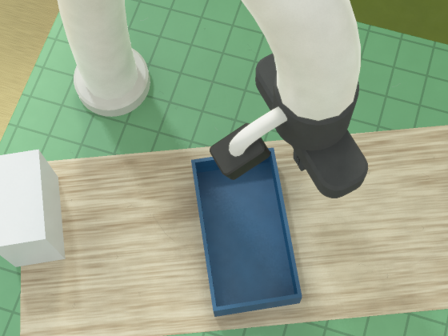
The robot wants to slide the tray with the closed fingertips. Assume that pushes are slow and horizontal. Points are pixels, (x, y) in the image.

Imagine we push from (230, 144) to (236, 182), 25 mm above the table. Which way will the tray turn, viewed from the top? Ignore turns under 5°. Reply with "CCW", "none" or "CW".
none
